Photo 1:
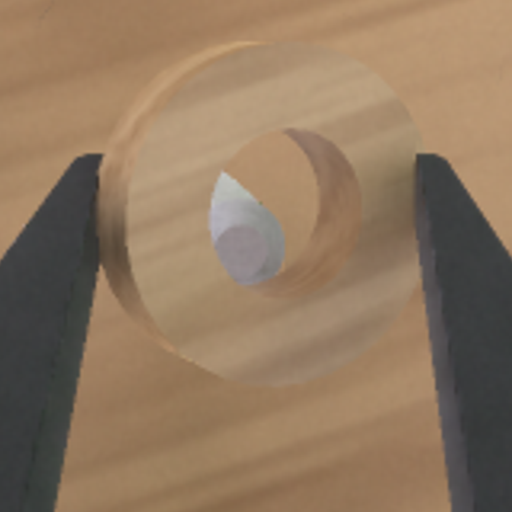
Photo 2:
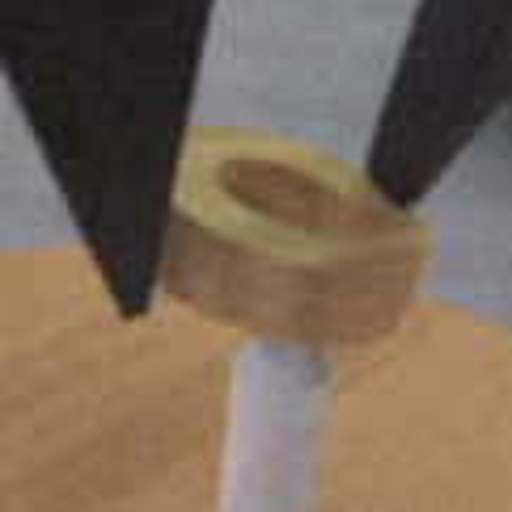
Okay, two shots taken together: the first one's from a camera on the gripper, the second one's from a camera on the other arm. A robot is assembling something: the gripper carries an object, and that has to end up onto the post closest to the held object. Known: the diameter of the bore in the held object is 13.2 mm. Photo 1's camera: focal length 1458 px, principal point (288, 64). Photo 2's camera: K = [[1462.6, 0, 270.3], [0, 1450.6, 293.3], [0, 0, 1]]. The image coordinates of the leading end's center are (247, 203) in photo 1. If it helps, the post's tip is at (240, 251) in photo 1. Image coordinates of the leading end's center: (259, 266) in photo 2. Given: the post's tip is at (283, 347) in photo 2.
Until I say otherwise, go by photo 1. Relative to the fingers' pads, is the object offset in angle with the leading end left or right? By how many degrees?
Left, 27 deg
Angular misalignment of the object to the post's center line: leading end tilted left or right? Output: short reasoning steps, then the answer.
Leading end at (247, 203)
10 mm back along its center line: (304, 218)
If it were straight, that would be at (267, 222)
The difference has a component of 38.3 px right
At about 13.19 px/mm, that's 38.3 / 13.19 = 2.9 mm
Its tail end leans asin(2.9 / 10) = 17° that way, so its leading end points left
Answer: Left
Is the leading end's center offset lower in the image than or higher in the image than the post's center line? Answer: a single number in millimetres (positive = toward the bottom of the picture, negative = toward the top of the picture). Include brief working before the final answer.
Leading end at (247, 203), post at (240, 251)
Gap along the axis ≈ 5.6 mm
Pushed straight on, it lands at (237, 194)
Its miss has a component of 56.8 px toward the top of the picture
Scale that way ≈ 11.7 px/mm
Offset = 56.8 / 11.7 = 4.9 mm
Answer: -4.9
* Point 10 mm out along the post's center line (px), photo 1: (258, 273)
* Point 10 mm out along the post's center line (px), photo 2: (294, 255)
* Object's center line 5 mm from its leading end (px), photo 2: (278, 217)
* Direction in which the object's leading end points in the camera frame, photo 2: [-0.33, 0.84, 0.43]
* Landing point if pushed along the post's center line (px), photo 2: (254, 317)
